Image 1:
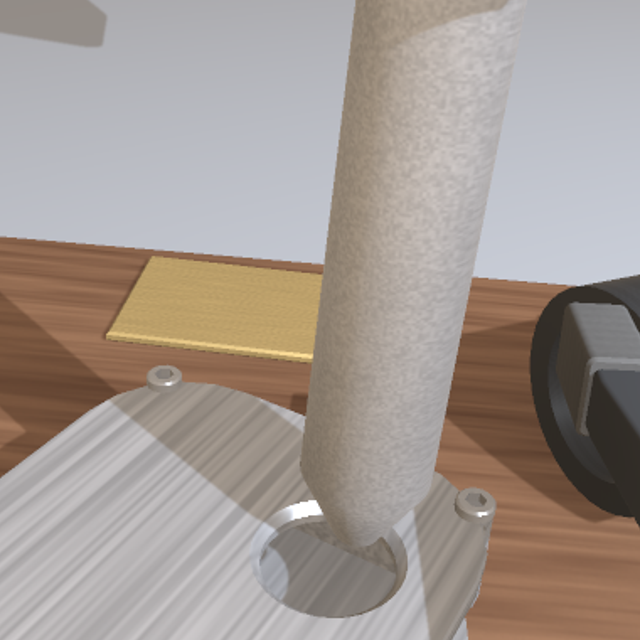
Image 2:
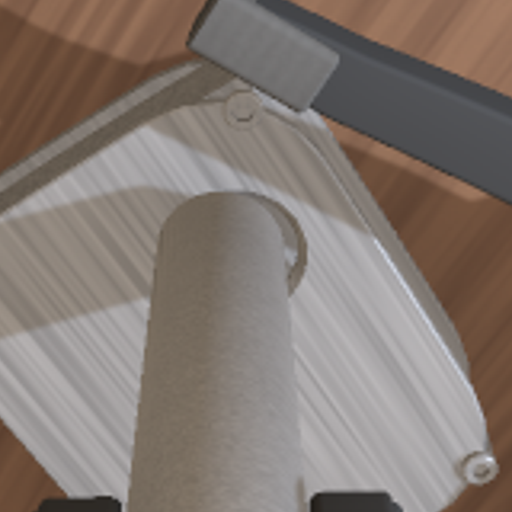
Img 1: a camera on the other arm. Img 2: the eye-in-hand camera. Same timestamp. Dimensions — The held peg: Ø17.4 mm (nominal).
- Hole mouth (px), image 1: (328, 555)
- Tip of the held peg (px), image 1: (356, 530)
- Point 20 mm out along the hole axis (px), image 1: (339, 434)
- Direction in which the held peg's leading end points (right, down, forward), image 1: [-0.10, 0.89, 0.45]
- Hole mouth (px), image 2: (236, 255)
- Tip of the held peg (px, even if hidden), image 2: (220, 222)
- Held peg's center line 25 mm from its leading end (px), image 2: (219, 293)
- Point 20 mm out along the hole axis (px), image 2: (236, 320)
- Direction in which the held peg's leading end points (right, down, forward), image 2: [-0.02, -0.59, 0.81]
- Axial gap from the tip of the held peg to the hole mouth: 0.3 mm
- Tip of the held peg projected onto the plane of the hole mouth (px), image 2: (220, 221)
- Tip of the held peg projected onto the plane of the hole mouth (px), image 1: (356, 531)
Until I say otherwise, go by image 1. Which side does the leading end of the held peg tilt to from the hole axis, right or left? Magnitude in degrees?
Left, 2.4 deg
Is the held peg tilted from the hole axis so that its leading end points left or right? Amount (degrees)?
Left, 2.4 deg
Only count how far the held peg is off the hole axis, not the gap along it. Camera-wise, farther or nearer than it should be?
Farther
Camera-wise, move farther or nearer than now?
Nearer
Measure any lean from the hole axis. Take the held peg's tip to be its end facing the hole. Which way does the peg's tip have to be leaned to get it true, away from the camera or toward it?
Away
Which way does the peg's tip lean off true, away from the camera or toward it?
Toward
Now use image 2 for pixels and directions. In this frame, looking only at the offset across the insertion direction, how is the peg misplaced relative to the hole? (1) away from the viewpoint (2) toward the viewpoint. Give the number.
2
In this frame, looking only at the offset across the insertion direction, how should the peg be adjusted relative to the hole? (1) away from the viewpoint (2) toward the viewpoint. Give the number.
1
